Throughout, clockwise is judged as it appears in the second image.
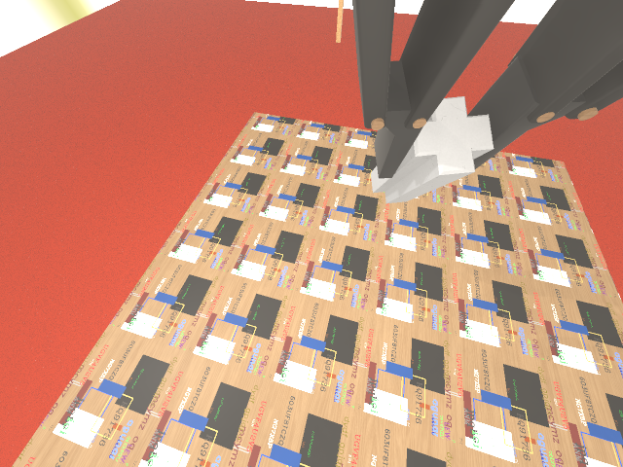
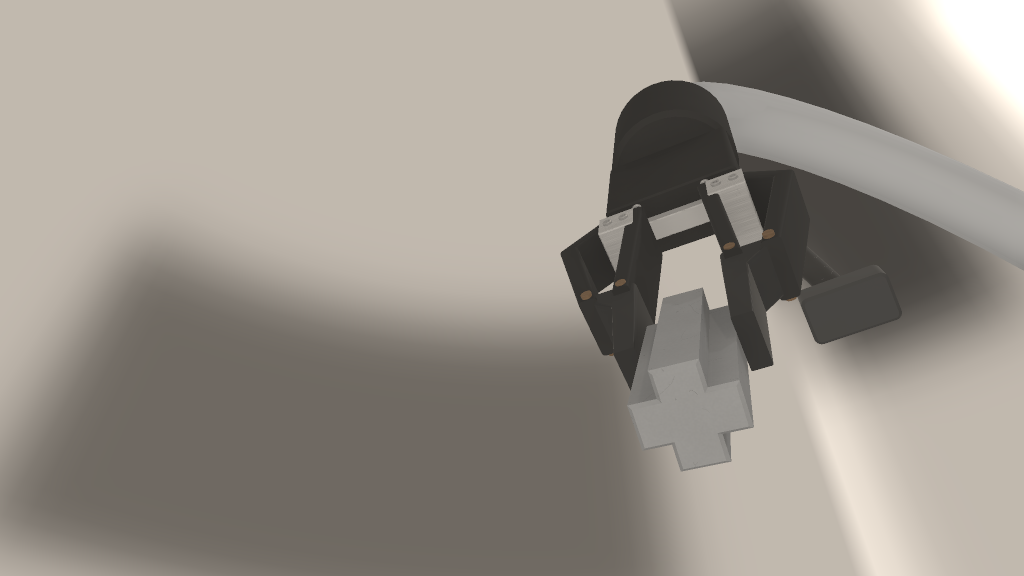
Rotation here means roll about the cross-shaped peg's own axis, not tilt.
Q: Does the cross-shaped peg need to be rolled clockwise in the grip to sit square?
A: No

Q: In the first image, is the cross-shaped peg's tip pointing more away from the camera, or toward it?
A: Away
